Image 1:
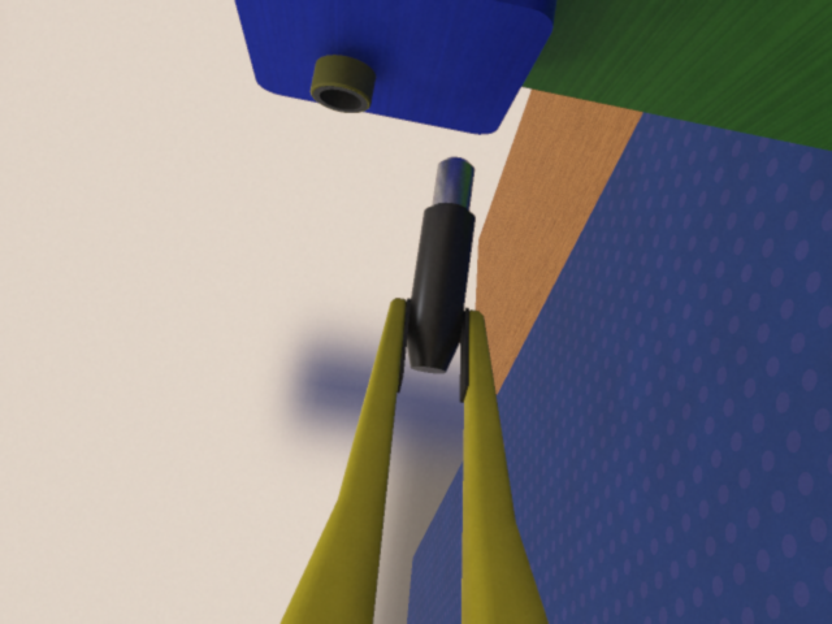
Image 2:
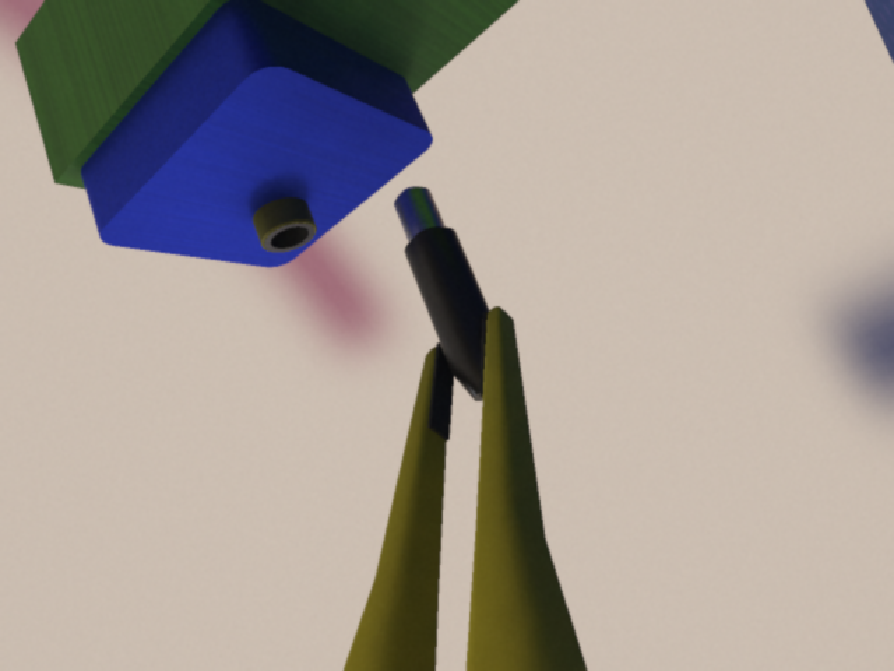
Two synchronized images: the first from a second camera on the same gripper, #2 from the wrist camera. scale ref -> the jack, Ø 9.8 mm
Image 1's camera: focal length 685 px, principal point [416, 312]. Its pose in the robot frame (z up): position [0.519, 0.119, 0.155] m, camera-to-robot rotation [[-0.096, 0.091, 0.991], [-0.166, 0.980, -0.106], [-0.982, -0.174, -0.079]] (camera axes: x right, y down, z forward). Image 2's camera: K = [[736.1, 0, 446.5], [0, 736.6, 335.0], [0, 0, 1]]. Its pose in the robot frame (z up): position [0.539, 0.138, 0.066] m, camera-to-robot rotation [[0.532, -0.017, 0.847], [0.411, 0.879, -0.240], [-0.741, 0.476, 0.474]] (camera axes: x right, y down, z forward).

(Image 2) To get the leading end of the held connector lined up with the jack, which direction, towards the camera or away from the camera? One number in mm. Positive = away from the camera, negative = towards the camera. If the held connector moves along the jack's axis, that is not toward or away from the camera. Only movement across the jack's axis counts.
7.7

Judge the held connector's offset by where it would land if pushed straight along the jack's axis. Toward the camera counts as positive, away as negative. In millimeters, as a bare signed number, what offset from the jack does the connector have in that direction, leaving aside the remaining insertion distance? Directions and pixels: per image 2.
7.7

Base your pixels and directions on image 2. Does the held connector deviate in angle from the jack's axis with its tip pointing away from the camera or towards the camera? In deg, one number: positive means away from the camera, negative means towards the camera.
4

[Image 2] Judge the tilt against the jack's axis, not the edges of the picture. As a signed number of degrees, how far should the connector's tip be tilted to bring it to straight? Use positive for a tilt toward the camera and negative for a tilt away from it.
+4°

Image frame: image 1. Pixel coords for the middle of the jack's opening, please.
[340, 99]

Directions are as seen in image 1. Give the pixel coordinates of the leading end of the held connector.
[456, 162]

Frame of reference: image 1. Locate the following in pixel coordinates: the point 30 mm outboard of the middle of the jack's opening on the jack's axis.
[316, 224]

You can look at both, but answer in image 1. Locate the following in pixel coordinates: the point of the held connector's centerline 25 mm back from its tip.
[443, 258]

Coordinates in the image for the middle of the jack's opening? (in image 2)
[289, 237]

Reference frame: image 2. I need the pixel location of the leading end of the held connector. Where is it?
[410, 194]

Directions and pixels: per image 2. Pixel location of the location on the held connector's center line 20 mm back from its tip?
[439, 265]

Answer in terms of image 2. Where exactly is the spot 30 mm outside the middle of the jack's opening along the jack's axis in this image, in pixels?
[331, 345]

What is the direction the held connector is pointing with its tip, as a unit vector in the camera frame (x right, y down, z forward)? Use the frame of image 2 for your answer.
[-0.35, -0.87, 0.35]

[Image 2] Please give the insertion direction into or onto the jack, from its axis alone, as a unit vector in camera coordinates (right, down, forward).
[-0.38, -0.88, 0.28]

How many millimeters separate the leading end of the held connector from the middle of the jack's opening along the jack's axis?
5.4 mm

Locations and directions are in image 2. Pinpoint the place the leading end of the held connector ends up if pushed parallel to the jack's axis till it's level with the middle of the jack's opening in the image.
[402, 176]

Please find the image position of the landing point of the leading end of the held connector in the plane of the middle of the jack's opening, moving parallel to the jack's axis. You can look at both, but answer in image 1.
[460, 142]

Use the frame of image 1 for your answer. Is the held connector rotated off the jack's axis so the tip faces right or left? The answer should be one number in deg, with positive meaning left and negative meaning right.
1
